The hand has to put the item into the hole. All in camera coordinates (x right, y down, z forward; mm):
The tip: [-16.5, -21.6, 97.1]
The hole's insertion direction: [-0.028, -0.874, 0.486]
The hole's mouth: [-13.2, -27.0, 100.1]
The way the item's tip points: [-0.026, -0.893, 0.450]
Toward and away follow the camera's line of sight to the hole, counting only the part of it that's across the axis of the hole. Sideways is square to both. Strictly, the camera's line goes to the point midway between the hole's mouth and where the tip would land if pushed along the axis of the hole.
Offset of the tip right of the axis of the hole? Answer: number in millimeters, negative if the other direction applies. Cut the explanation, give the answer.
-3
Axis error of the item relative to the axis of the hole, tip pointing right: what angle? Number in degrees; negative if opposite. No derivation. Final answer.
0
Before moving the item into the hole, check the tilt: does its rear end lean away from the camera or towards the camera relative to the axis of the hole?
Away
